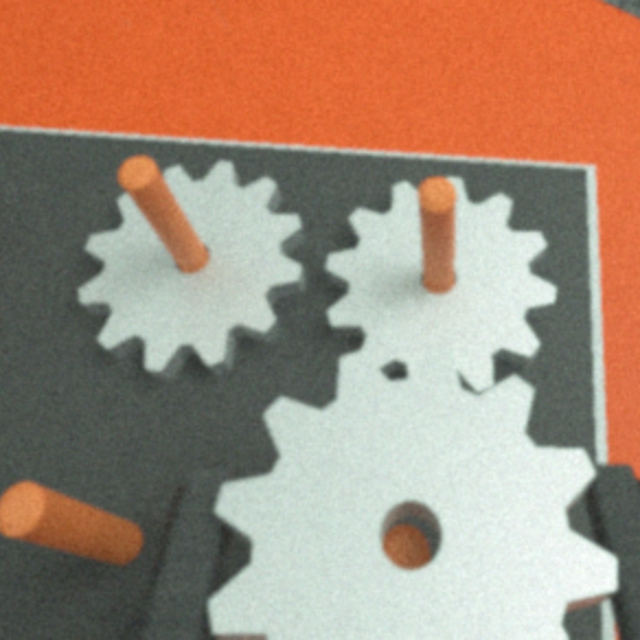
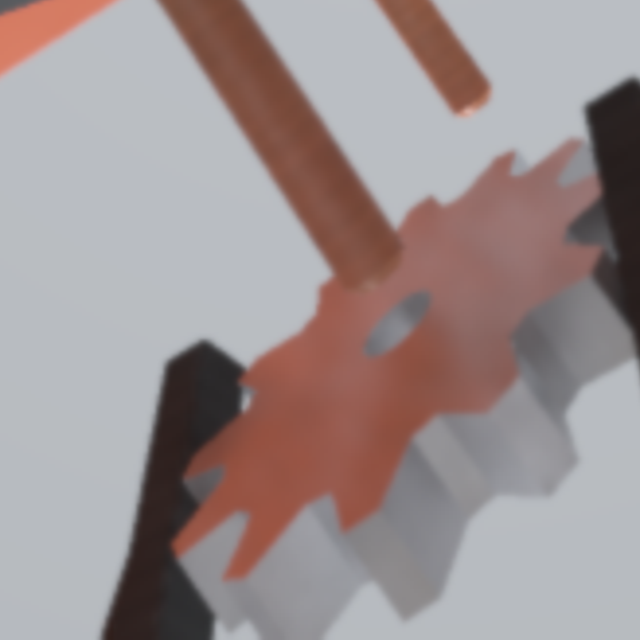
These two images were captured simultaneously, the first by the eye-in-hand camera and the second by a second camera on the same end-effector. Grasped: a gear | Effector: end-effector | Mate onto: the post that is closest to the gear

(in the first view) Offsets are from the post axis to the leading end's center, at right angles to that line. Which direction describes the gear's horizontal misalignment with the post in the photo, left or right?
Right
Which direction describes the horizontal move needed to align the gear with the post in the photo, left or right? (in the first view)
Left
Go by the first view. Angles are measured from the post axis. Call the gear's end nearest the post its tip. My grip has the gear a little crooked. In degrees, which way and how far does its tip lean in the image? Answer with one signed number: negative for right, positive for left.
2°
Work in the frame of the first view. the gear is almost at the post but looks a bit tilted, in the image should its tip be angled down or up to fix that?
its tip should be angled up.
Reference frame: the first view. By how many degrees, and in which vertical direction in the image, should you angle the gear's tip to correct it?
7° up
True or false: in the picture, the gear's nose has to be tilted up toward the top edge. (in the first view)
True
